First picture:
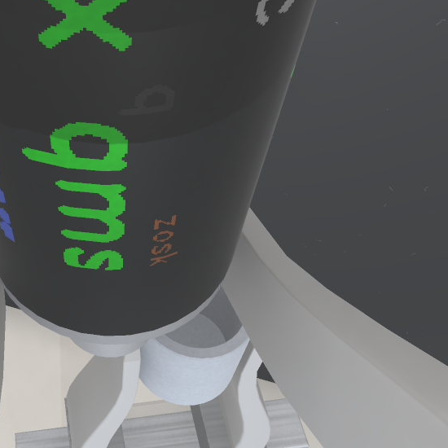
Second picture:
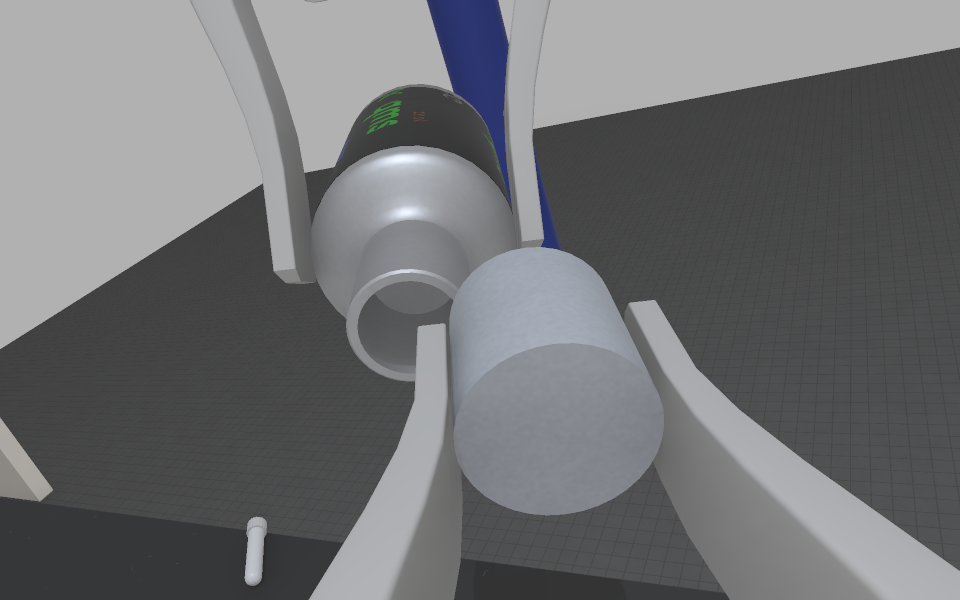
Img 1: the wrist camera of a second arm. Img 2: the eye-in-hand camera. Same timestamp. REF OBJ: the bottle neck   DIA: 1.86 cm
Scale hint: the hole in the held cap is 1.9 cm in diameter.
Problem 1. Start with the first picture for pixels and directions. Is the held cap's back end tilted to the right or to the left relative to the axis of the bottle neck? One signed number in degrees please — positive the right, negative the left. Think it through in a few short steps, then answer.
Leading end at (196, 302)
20 mm back along its center line: (185, 343)
If it were straight, that would be at (185, 343)
The difference has a component of 0.0 px to the left
At about 4.6 px/mm, that's 0.0 / 4.6 = 0.0 mm
Its back end leans asin(0.0 / 20) = 0° that way
Answer: 0
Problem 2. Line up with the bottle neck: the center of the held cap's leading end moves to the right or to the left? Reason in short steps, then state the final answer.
Leading end at (196, 302), bottle neck at (109, 312)
Gap along the axis ≈ 1.3 mm
Pushed straight on, it lands at (197, 299)
Its miss has a component of 85.5 px to the right
Scale that way ≈ 5.24 px/mm
Offset = 85.5 / 5.24 = 16.3 mm
Answer: Left
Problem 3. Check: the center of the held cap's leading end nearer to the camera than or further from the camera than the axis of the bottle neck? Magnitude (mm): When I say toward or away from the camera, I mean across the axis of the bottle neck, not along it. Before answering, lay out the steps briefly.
The first picture: leading end at (196, 302), bottle neck at (109, 312)
The second picture: leading end at (531, 322), bottle neck at (410, 328)
Let g be the gap along the axis, d the offset away from the first picture's camera, and s the offset to the right in the first picture
s ≈ 16.3 mm
In the first picture it looks -2.2 mm out along the axis: 0.44 g - 0.89 d + 0.14 s = -2.2
In the second picture it looks -1.9 mm out along the axis: 0.49 g + 0.76 d - 0.43 s = -1.9
Solving: g = 1.5 mm, d = 5.8 mm
Answer: Further, 5.8 mm
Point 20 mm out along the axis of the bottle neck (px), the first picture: (109, 352)
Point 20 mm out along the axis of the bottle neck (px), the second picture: (405, 410)
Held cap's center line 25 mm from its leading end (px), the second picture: (557, 428)
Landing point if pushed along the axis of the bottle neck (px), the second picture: (530, 317)
